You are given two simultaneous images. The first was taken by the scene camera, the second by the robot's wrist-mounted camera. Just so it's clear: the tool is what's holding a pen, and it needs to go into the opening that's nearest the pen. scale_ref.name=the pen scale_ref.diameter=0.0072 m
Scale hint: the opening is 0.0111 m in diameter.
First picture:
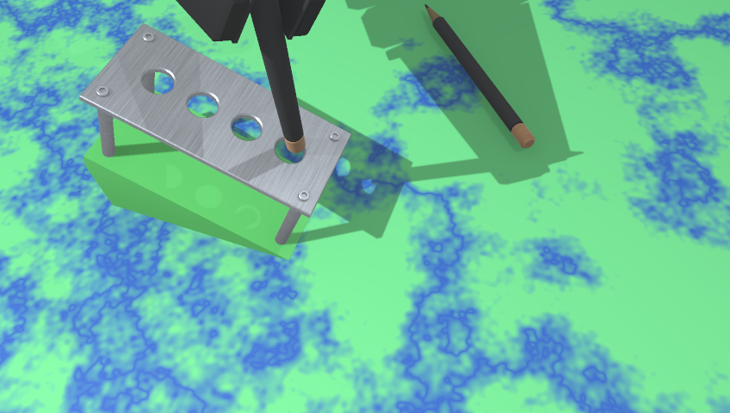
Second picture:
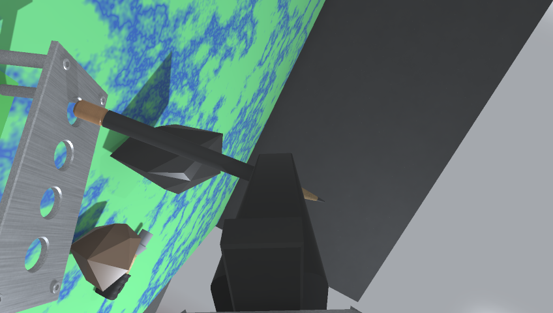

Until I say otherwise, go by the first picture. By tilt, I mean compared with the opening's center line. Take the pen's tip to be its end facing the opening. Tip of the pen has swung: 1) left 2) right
2

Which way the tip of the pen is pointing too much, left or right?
It points too much to the right.

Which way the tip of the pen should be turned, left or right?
It should be turned to the left.

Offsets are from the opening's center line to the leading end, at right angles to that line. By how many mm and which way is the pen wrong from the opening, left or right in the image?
1.4 mm right

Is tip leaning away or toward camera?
away

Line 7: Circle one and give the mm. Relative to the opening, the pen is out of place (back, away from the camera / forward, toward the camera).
Back, away from the camera, 2.2 mm

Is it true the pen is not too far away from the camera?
No

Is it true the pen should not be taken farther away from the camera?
Yes
